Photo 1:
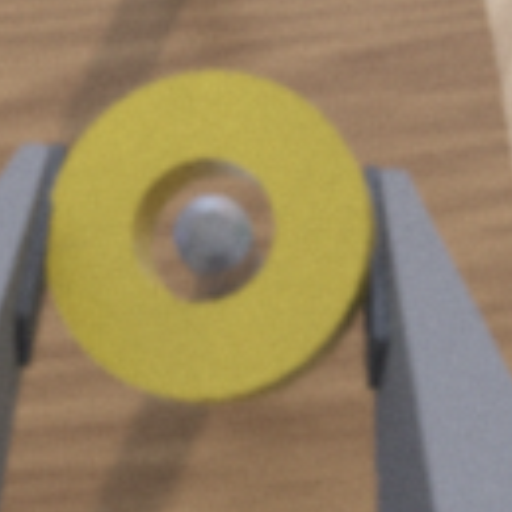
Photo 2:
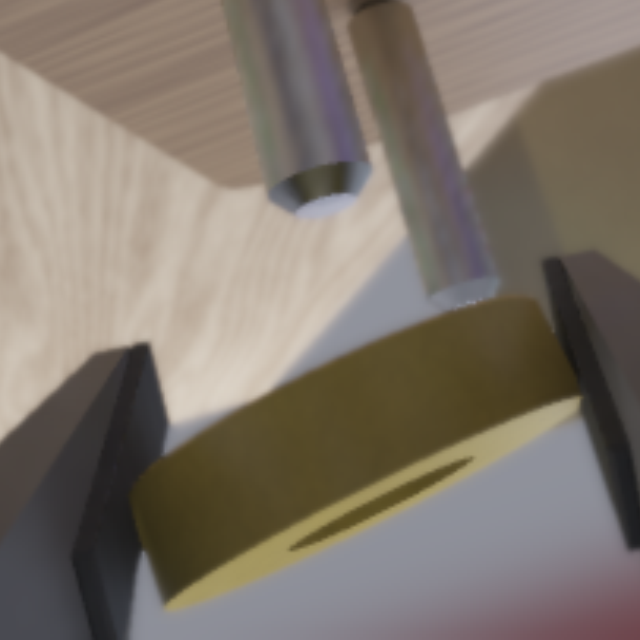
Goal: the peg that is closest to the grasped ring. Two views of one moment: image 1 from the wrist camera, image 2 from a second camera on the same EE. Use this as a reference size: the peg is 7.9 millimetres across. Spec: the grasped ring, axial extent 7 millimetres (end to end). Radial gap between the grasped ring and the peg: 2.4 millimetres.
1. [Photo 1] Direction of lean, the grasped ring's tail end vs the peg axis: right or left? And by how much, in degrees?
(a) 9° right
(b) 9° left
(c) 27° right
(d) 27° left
b
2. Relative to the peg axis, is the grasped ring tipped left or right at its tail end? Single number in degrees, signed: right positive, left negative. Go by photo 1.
-9
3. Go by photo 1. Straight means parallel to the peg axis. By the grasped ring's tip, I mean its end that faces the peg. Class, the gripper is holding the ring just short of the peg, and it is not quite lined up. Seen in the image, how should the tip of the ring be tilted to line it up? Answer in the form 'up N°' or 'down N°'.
up 2°
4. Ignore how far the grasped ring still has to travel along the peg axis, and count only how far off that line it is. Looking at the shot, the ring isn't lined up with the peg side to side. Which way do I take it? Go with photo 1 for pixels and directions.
Left
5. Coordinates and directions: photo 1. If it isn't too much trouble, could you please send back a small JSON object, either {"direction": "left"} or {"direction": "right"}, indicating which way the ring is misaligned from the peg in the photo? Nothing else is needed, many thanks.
{"direction": "right"}
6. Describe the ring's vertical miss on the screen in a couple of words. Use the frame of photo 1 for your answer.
Too far down
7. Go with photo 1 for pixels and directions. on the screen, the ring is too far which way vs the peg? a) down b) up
a
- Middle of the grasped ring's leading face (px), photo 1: (220, 243)
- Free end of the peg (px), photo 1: (211, 232)
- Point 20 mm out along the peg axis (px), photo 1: (192, 195)
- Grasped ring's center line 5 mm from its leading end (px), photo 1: (207, 233)
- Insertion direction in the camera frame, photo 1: [0.04, 0.26, 0.96]
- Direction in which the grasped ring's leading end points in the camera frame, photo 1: [0.19, 0.30, 0.94]
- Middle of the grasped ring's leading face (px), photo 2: (339, 398)
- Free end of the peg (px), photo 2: (326, 206)
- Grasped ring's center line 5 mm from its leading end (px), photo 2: (371, 477)
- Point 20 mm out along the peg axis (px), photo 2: (405, 510)
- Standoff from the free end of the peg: 13.0 mm
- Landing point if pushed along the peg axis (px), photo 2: (291, 203)
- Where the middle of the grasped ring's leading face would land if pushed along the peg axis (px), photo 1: (229, 263)
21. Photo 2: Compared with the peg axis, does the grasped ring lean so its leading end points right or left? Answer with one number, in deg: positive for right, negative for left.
-9
